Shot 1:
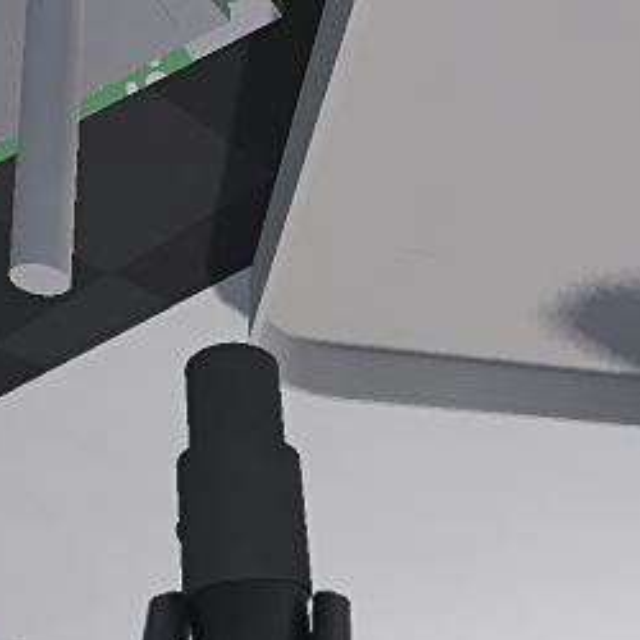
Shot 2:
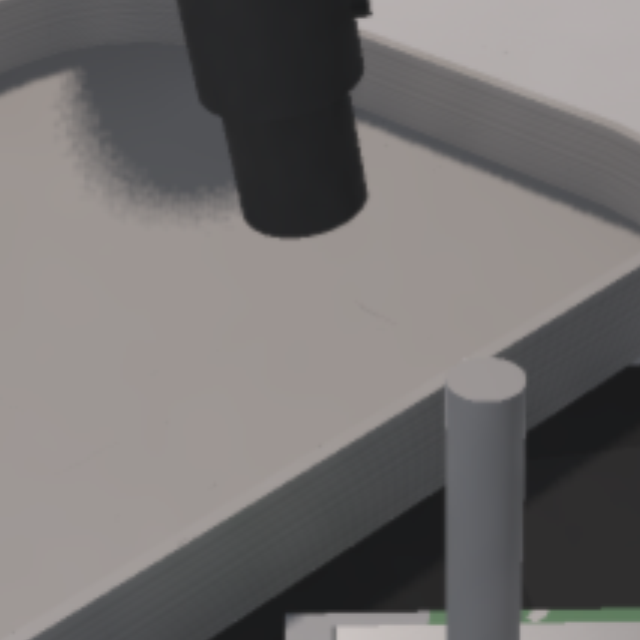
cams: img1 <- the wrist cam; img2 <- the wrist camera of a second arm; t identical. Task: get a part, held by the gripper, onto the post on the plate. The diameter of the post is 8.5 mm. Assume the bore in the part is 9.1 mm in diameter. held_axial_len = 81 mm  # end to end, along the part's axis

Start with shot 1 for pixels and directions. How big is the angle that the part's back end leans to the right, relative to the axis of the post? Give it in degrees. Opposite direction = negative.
3.6
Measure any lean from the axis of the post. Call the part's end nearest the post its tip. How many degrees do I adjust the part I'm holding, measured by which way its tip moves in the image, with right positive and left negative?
3.6°
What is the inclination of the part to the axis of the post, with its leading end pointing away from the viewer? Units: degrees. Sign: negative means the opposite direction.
7.0
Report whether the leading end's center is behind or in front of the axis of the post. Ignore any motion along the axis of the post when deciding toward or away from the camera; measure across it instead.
Behind
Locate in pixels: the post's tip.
(40, 279)
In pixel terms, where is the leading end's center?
(231, 367)
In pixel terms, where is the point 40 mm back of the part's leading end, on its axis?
(249, 618)
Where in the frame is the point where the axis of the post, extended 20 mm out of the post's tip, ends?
(33, 409)
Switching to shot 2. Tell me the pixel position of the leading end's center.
(305, 205)
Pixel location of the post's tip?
(485, 379)
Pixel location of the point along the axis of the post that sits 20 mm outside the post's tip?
(487, 213)
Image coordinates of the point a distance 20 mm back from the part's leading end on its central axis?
(274, 46)
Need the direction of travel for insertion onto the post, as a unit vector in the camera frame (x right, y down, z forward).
[0.04, 0.85, 0.53]
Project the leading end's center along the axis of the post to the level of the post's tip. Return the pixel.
(308, 282)
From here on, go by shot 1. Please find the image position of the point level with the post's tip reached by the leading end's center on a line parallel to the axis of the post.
(232, 307)
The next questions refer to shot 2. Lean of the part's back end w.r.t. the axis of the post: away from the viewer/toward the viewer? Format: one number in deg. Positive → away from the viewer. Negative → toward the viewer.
-2.7
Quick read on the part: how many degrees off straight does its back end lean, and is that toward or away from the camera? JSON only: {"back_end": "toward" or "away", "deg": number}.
{"back_end": "toward", "deg": 2.7}
